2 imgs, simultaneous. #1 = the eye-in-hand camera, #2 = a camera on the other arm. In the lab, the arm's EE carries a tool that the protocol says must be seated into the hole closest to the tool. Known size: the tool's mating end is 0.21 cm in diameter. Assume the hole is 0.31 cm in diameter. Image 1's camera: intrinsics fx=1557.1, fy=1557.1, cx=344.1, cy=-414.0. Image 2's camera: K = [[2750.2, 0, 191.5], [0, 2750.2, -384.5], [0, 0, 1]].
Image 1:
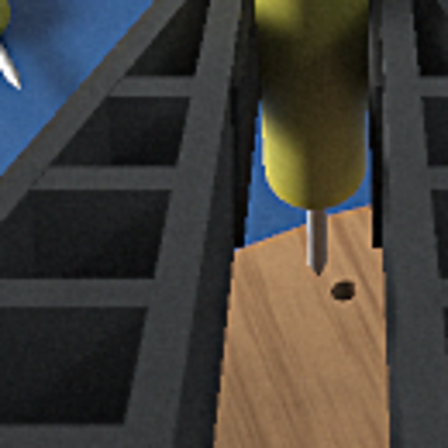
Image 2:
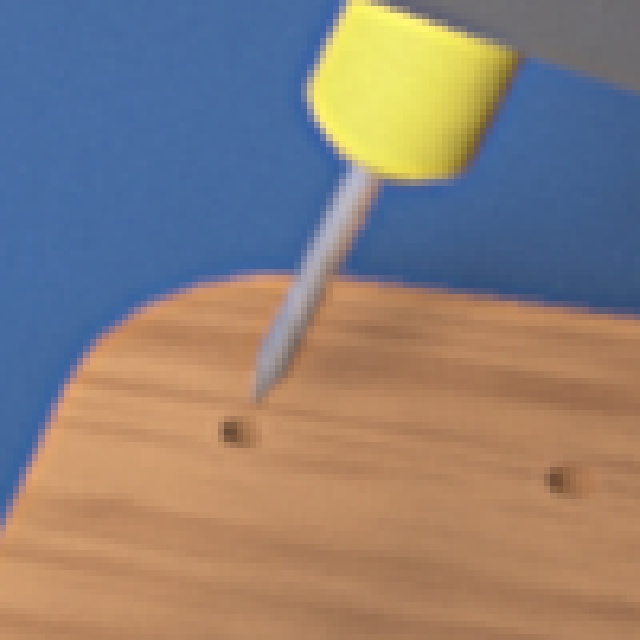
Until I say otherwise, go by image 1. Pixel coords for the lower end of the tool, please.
(318, 274)
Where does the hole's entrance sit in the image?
(344, 290)
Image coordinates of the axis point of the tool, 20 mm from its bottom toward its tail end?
(316, 179)
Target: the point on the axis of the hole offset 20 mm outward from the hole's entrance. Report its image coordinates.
(315, 149)
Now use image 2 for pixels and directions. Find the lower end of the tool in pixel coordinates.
(253, 402)
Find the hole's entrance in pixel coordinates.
(244, 431)
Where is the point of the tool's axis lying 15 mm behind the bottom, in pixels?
(341, 223)
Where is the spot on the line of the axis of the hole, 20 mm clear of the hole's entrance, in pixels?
(239, 169)
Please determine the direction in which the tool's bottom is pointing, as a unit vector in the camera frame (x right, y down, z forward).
[-0.34, 0.84, 0.42]
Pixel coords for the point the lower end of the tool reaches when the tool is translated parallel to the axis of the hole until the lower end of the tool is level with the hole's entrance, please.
(254, 463)
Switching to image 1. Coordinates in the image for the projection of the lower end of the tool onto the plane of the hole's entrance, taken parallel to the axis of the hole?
(325, 307)
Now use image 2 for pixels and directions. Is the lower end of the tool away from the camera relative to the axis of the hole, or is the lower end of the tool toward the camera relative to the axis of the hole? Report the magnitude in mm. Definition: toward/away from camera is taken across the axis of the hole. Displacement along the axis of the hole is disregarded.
3.1 mm toward
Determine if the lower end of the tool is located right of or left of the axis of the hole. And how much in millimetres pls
0.6 mm right
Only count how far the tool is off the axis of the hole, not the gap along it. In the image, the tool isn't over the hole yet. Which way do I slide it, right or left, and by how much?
Left, 0.6 mm
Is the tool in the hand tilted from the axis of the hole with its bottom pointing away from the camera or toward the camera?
Away
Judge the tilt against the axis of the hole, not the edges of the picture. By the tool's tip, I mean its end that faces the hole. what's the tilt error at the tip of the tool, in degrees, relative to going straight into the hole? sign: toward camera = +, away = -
-3°
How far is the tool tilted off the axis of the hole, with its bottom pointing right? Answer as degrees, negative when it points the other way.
-21
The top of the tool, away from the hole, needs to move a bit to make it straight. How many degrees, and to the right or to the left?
21° to the left
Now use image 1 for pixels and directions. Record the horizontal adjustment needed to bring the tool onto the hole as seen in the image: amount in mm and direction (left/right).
2.6 mm right
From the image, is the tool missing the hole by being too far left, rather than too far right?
Yes
